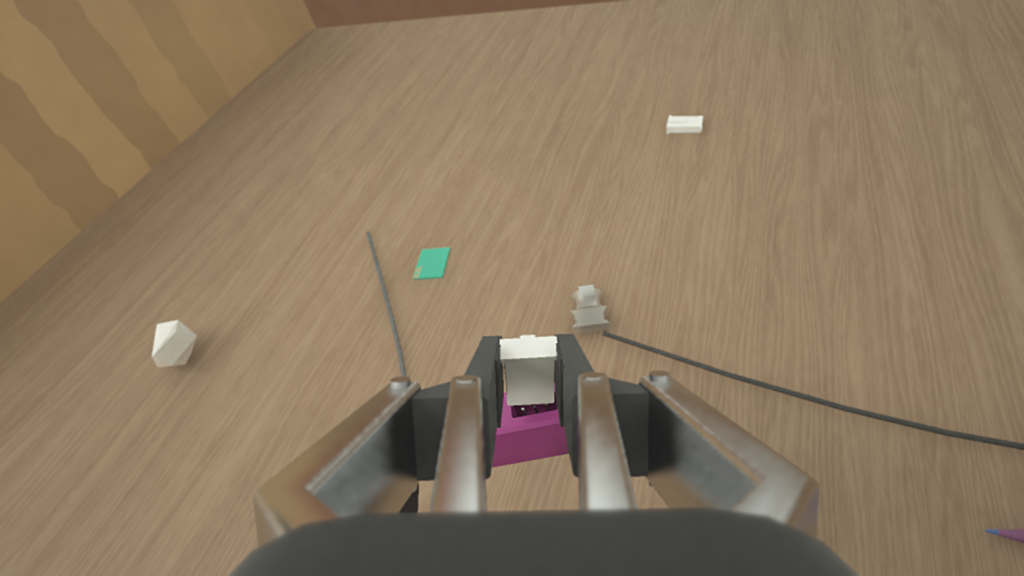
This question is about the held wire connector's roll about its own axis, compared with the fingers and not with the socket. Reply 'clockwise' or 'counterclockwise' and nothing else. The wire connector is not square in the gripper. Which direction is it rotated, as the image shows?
counterclockwise
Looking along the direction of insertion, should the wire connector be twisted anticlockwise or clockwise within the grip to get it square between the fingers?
clockwise
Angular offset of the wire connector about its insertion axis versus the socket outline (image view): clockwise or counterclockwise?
clockwise
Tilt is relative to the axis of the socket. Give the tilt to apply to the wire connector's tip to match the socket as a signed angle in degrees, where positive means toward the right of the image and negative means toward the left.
+11°
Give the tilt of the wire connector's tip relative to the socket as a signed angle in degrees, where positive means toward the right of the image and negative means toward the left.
-11°
